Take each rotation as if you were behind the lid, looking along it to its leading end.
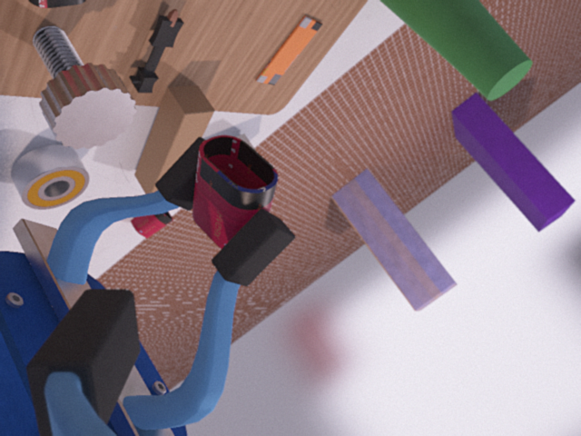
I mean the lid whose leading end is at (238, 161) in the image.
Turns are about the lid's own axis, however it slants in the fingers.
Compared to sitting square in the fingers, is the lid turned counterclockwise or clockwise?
Clockwise
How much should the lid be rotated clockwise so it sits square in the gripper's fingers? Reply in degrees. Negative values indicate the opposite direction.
-7
